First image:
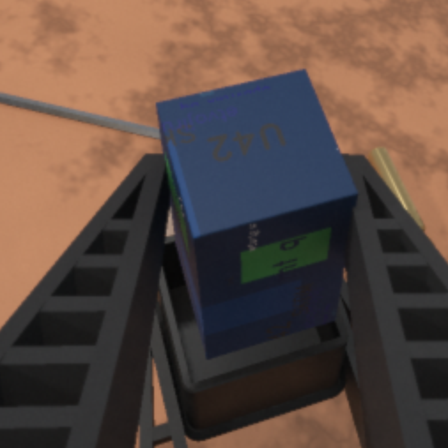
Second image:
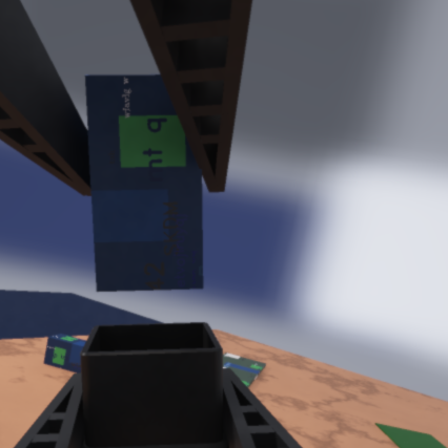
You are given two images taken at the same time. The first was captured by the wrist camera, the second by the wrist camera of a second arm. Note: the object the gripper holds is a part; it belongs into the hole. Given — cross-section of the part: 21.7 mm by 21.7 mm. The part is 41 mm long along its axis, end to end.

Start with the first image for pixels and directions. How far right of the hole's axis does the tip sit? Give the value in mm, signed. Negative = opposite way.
+1.3
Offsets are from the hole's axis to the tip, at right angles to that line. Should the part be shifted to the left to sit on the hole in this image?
Yes
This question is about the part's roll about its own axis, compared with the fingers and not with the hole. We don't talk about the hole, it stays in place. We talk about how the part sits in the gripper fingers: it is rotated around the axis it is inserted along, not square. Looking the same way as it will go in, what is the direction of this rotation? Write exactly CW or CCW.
CCW
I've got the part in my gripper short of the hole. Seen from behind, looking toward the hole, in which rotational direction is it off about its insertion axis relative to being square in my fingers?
Counter-clockwise
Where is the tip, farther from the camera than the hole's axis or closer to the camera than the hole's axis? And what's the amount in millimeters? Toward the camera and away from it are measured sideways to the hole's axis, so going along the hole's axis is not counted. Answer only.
4.3 mm closer
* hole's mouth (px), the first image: (246, 290)
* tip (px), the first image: (253, 280)
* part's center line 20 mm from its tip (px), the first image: (253, 223)
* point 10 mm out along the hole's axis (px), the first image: (246, 265)
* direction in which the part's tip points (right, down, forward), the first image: [-0.07, 0.63, 0.77]
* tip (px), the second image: (149, 283)
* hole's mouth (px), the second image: (151, 335)
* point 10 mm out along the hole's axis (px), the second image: (150, 294)
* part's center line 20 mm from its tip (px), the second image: (147, 192)
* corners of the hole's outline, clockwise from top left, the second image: (98, 325), (202, 322), (215, 347), (87, 352)
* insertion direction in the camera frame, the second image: [0.02, 0.98, 0.20]
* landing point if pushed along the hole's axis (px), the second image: (151, 340)
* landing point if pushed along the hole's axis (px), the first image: (253, 312)
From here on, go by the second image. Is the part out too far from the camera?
No
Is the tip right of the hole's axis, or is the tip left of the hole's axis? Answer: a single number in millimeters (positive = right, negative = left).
0.0
